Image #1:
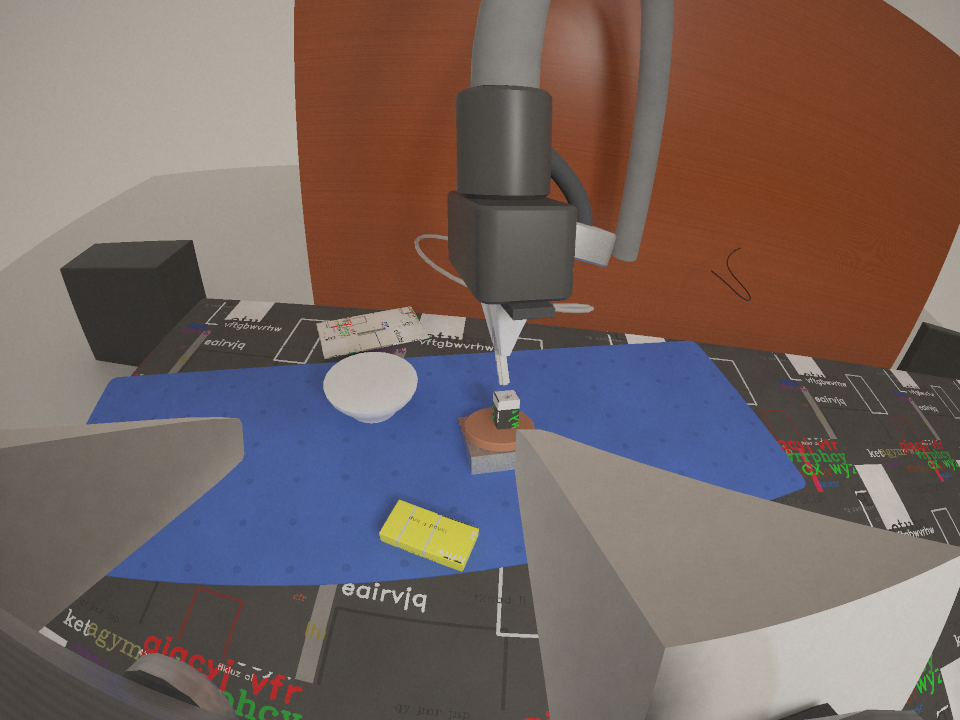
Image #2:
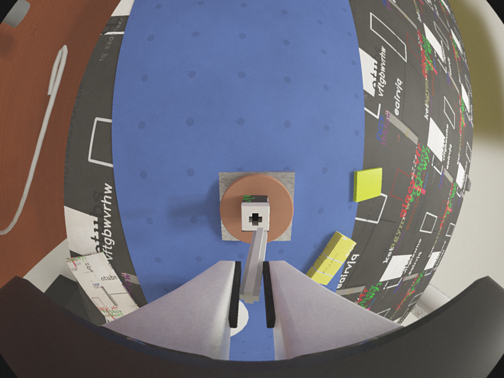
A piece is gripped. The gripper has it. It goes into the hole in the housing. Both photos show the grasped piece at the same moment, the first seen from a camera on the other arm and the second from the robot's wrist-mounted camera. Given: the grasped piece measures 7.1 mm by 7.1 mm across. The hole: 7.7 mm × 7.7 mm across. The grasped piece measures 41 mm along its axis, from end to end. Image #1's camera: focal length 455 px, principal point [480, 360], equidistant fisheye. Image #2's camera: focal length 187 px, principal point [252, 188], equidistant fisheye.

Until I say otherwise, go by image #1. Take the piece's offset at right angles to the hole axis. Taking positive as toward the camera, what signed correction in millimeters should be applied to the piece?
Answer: -3 mm

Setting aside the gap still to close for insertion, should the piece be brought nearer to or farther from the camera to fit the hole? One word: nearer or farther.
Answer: farther

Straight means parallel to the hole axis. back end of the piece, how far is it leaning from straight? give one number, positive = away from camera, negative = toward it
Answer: +4°

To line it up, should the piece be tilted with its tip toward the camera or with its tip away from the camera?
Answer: Tilt it 4° with its tip away from the camera.

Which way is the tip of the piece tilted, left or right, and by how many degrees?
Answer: Right, 10 degrees

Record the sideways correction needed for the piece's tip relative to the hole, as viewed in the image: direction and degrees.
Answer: Left, 10°

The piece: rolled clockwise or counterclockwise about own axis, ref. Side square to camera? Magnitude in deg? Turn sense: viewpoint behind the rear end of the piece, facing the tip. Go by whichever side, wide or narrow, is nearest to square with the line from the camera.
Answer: Unclear from this view: probably between 2° counterclockwise and 49° counterclockwise. I'd look again from closer, or from another side.

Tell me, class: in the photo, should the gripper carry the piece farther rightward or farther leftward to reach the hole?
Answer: It should carry it farther rightward.

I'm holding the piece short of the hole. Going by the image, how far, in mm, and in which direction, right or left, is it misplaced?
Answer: 2 mm, left

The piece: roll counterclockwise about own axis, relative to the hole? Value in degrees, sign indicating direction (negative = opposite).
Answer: 0
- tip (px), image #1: [504, 383]
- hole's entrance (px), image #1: [506, 395]
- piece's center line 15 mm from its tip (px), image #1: [501, 363]
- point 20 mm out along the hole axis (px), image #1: [507, 370]
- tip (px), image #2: [260, 233]
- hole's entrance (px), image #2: [255, 219]
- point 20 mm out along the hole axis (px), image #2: [254, 235]
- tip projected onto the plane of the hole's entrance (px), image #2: [260, 223]
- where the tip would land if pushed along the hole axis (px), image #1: [503, 397]

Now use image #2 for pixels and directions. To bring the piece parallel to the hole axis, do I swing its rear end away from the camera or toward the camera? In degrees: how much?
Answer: 8° toward

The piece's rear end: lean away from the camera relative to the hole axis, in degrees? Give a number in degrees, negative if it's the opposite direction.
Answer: +8

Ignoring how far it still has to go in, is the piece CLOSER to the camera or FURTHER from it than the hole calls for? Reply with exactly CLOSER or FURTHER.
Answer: FURTHER

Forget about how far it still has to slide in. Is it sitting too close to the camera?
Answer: No
